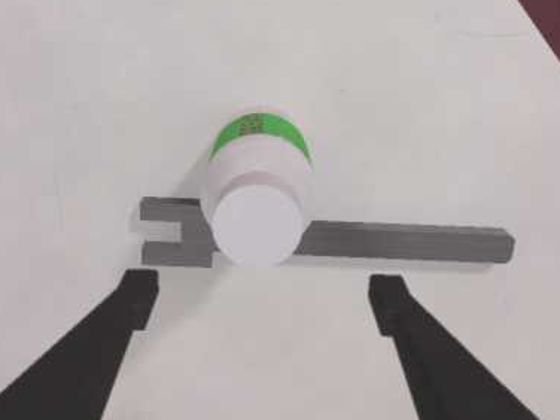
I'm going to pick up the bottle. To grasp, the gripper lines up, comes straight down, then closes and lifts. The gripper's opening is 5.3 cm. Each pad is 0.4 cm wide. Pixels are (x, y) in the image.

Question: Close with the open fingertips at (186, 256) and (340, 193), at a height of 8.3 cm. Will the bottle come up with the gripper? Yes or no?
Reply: Yes
